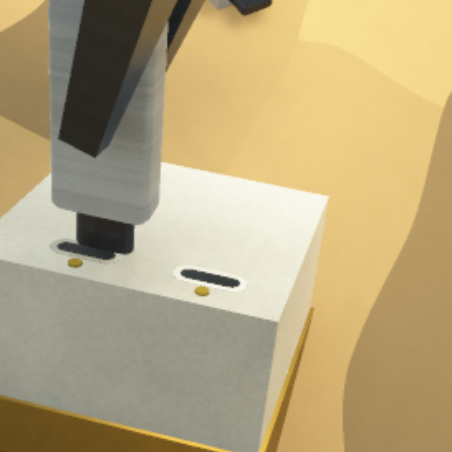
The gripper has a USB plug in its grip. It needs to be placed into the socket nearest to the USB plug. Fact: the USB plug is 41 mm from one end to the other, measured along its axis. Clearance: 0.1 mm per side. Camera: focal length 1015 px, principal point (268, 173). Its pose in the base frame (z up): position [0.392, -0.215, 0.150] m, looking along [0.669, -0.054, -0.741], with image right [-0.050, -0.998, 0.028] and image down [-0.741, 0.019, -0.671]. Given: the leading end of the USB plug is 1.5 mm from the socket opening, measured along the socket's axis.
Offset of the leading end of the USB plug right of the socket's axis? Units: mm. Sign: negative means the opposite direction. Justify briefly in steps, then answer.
Leading end at (105, 246), socket at (86, 251)
Gap along the axis ≈ 1.5 mm
Pushed straight in, it lands at (104, 255)
Its miss has a component of 18.4 px right
Scale that way ≈ 7.18 px/mm
Offset = 18.4 / 7.18 = 2.6 mm
=> 2.6
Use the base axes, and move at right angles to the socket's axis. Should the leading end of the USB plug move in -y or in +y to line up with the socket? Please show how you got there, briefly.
Move right ≈ -2.6 mm, along [0.01, -0.99, -0.14]
Move away from the camera ≈ 0.9 mm, along [0.91, 0.06, -0.40]
y: -2.6 × -0.99 + 0.9 × 0.06 = 2.6 mm
=> +y
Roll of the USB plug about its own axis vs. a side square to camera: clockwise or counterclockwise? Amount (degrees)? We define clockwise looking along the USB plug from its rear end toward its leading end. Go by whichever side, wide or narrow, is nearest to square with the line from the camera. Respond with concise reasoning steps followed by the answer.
Across its leading end, its midline runs from (77, 240) to (132, 252)
Square to the camera, that would run from (75, 245) to (134, 246)
So it's rolled about 20° clockwise
=> Clockwise, 20°
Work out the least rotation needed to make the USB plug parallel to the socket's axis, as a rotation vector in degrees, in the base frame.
[2, 8, 0]
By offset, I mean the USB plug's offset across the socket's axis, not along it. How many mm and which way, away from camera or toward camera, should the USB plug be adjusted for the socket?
0.9 mm away from the camera.
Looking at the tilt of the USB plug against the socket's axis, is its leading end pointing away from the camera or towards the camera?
Away
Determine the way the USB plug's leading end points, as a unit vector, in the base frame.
[-0.27, 0.08, -0.96]
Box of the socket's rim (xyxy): [56, 242, 115, 260]
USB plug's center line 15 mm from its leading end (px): (106, 154)
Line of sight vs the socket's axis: 62°
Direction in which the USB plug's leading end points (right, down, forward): [-0.10, 0.85, 0.53]
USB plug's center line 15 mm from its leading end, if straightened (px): (112, 147)
